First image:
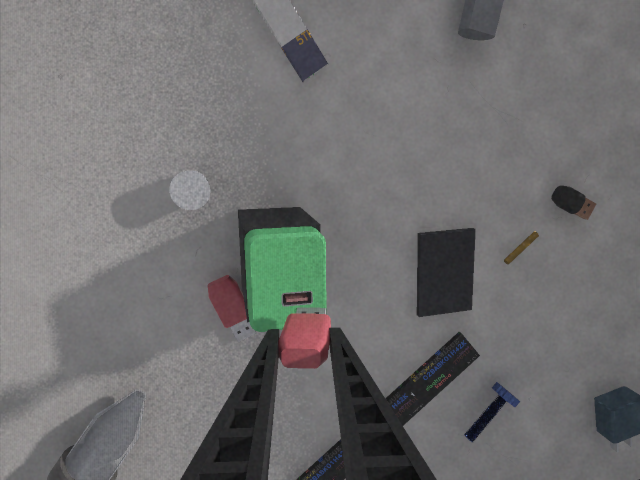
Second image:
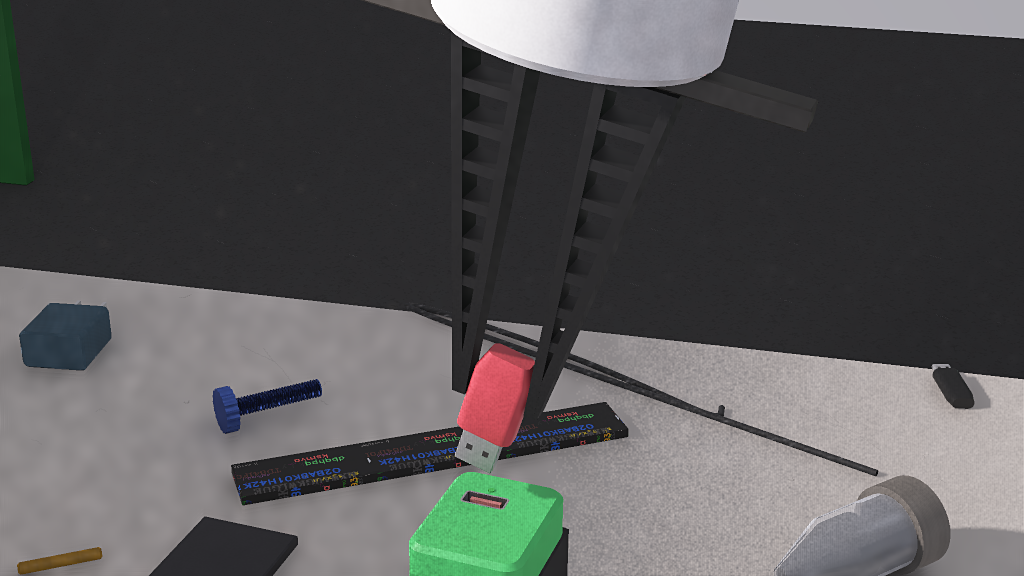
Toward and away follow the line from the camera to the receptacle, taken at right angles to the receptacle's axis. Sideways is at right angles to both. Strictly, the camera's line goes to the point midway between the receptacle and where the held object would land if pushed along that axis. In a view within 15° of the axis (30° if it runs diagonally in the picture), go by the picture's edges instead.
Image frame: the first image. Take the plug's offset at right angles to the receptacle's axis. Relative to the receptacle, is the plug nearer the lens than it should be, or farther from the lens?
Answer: Farther

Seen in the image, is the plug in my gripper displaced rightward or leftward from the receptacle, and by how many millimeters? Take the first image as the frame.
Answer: Rightward, 2.8 mm

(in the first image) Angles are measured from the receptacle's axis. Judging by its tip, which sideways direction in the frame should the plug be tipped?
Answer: Left
